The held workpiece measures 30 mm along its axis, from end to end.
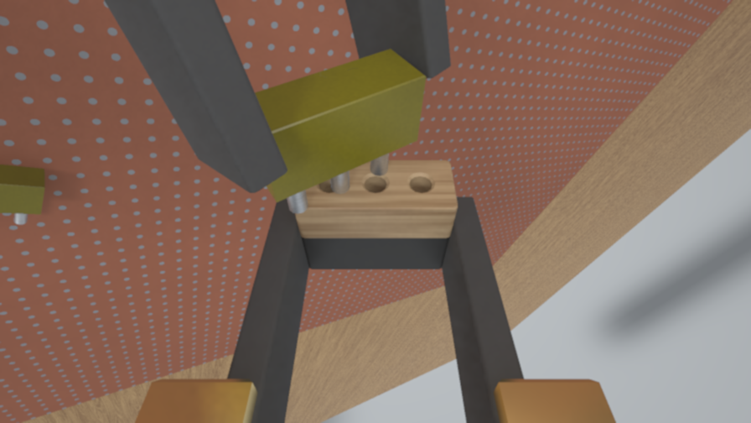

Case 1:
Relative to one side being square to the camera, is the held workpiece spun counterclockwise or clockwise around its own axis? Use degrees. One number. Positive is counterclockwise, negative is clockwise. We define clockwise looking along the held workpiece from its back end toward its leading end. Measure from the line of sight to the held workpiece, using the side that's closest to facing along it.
26.9
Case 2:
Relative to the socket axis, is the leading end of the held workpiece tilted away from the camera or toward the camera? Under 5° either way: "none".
none
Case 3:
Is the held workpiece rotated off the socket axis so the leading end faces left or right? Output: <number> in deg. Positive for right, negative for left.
-1.2
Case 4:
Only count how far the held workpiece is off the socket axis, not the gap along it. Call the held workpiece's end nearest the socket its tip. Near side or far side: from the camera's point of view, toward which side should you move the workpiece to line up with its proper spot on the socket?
Far side
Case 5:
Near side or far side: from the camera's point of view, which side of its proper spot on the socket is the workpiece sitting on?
Near side
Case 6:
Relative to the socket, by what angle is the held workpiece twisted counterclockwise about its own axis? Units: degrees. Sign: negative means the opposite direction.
33.2
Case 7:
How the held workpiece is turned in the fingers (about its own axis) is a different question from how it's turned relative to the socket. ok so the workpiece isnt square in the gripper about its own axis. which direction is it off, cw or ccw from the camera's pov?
cw
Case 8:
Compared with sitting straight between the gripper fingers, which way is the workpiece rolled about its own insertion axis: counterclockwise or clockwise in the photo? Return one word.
clockwise
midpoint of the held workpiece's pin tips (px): (340, 187)
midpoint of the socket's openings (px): (375, 182)
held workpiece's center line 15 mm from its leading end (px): (337, 143)
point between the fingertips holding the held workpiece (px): (331, 109)
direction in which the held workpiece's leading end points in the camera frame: [-0.02, 0.63, 0.78]
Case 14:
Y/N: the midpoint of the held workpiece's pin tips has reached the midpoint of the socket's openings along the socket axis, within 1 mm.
yes
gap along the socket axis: 0.4 mm
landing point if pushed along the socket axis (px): (340, 188)
